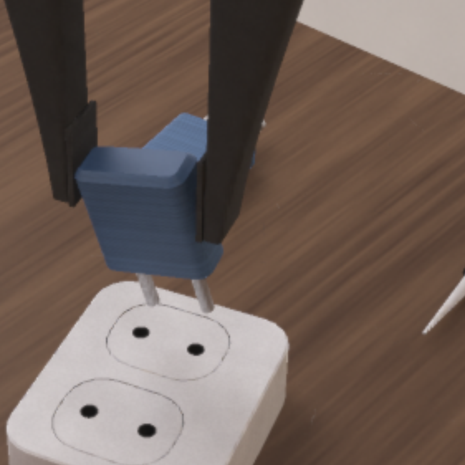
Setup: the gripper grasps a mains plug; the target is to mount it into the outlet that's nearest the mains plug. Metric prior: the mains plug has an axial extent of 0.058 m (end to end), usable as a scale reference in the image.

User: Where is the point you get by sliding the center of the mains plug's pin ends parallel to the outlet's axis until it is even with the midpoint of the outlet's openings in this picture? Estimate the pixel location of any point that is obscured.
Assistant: [180, 342]

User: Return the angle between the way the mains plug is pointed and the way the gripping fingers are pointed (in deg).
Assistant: 14.2 degrees

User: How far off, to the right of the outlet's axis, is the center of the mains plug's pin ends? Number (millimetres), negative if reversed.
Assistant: 4

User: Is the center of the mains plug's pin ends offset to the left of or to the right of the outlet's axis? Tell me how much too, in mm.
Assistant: Right, 4 mm

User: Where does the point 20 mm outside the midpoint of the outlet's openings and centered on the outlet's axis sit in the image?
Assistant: [168, 293]

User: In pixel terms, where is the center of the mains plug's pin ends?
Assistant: [180, 306]

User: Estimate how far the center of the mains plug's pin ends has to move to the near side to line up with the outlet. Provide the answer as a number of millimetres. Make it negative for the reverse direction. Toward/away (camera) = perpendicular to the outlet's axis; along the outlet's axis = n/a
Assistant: -1

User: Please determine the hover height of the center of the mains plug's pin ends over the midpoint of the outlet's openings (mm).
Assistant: 15 mm

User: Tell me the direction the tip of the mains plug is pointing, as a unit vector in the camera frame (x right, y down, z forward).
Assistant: [0.25, 0.80, 0.54]

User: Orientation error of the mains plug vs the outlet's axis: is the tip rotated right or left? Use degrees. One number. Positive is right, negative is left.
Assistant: 14.2

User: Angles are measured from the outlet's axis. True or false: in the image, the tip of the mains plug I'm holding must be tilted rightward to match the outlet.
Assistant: False

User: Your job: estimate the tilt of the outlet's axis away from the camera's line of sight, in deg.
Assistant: 46.7 degrees

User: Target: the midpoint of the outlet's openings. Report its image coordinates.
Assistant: [168, 340]

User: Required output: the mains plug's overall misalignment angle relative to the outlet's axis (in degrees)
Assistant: 14.2 degrees
